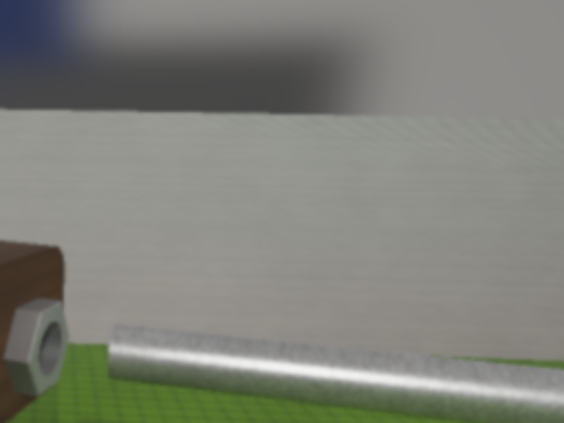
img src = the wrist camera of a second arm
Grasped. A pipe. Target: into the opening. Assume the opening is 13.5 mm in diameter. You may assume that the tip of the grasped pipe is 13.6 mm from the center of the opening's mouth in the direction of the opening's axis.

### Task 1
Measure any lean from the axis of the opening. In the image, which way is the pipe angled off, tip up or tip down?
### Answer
Tip down
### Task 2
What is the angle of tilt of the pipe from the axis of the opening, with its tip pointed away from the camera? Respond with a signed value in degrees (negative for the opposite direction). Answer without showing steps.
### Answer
-10
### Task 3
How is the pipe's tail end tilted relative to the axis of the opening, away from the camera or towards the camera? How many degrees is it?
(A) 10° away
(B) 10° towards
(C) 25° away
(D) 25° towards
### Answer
A
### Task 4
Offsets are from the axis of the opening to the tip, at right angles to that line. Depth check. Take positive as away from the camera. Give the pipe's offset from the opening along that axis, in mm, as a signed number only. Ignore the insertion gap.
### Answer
+5.9
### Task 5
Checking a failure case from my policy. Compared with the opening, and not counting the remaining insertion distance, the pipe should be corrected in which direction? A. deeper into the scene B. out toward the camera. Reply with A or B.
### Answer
B
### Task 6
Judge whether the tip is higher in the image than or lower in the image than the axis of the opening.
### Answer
higher
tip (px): (112, 351)
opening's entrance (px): (50, 348)
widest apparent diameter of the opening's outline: 55 px
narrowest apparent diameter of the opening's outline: 21 px
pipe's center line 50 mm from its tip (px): (339, 377)
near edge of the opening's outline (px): (39, 346)
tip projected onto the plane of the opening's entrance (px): (60, 342)
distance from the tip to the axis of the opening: 6.2 mm
